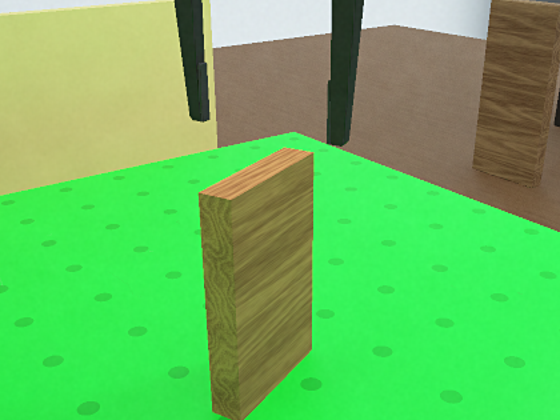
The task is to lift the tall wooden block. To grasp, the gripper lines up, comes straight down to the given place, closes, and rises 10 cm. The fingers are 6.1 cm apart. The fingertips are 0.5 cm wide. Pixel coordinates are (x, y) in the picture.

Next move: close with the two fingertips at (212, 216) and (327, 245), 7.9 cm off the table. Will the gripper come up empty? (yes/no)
no
